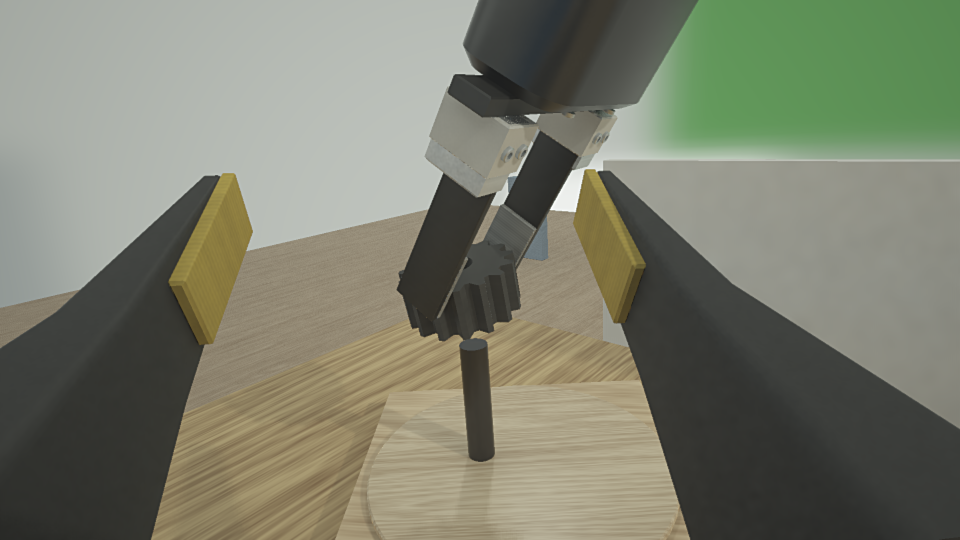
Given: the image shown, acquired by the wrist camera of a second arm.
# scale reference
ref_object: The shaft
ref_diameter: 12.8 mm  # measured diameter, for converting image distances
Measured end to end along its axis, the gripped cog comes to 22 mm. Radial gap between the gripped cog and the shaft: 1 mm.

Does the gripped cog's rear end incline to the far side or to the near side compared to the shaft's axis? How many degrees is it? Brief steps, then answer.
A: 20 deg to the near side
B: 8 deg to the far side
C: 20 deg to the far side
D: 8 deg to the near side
If it were straight, the gripped cog would be seen about 69° from end-on
It's seen about 61° from end-on
Its rear end leans 69 - 61 = 8° to the near side, so its leading end points to the far side
Final answer: D
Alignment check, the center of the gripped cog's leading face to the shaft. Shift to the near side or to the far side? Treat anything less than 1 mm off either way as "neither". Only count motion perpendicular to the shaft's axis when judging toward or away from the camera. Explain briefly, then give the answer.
Leading end at (465, 308), shaft at (473, 344)
Gap along the axis ≈ 15.6 mm
Pushed straight on, it lands at (468, 340)
Its miss has a component of 3.6 px to the far side
Scale that way ≈ 0.93 px/mm
Offset = 3.6 / 0.93 = 3.9 mm
Final answer: Near side
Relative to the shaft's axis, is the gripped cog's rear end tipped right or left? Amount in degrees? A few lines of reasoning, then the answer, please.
Leading end at (465, 308)
10 mm back along its center line: (461, 289)
If it were straight, that would be at (463, 287)
The difference has a component of 2.7 px left
At about 2.29 px/mm, that's 2.7 / 2.29 = 1.2 mm
Its rear end leans asin(1.2 / 10) = 7° that way, so its leading end points right
Final answer: 7 deg left
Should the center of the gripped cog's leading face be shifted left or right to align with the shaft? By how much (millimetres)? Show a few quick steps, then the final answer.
Leading end at (465, 308), shaft at (473, 344)
Gap along the axis ≈ 15.6 mm
Pushed straight on, it lands at (468, 340)
Its miss has a component of 5.0 px left
Scale that way ≈ 2.23 px/mm
Offset = 5.0 / 2.23 = 2.2 mm
Final answer: 2.2 mm right
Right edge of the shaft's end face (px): (487, 342)
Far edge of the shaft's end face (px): (472, 338)
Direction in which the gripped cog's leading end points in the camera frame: [0.17, 0.89, 0.43]
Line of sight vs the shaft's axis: 65 deg
